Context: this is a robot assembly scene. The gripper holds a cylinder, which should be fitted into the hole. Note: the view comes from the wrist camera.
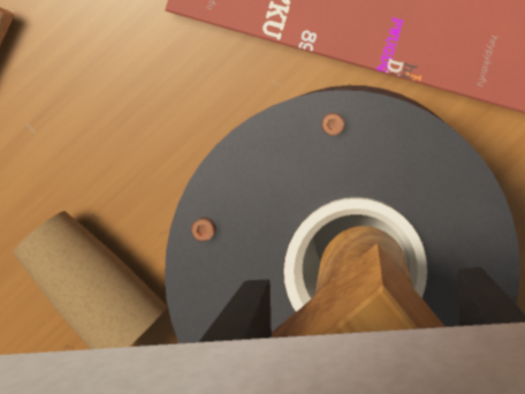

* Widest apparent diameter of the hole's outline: 111 px
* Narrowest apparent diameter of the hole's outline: 108 px
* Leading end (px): x=363, y=269
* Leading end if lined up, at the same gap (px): x=355, y=274

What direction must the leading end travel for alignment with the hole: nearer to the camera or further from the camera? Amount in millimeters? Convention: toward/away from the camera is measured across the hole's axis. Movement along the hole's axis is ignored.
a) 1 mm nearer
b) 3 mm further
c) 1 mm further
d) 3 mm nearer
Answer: c
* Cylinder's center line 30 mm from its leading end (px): x=366, y=328
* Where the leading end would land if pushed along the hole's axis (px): x=363, y=267
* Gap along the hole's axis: 2 mm
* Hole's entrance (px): x=355, y=271
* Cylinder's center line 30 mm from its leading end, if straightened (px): x=358, y=328

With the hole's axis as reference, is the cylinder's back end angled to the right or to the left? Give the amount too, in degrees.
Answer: Right, 3°

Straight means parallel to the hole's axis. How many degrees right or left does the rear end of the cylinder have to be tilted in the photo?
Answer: 3° left.
